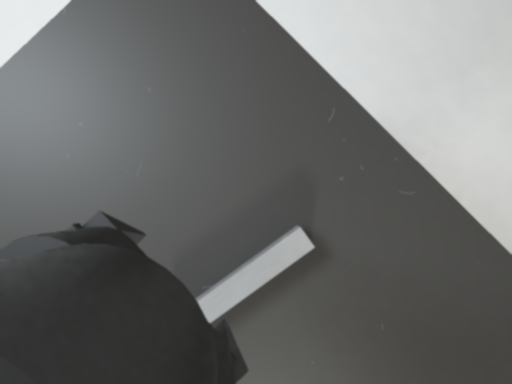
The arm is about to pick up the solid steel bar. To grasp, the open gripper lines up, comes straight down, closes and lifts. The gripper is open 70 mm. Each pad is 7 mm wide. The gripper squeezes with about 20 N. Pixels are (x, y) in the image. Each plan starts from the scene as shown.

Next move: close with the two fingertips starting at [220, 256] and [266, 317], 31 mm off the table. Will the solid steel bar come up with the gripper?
No.

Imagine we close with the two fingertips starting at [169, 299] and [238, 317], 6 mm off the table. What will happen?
It swings in the fingers, since they grip too far from its center of mass.

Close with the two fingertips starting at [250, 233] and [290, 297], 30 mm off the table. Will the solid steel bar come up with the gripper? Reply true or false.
false

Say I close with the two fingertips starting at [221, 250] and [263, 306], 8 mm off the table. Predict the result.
It's held firmly, and lifts cleanly.

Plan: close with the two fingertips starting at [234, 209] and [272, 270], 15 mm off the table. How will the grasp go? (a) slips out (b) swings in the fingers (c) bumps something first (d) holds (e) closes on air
c

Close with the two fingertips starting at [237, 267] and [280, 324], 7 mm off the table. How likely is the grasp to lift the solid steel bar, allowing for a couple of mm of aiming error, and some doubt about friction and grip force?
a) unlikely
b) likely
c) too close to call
c
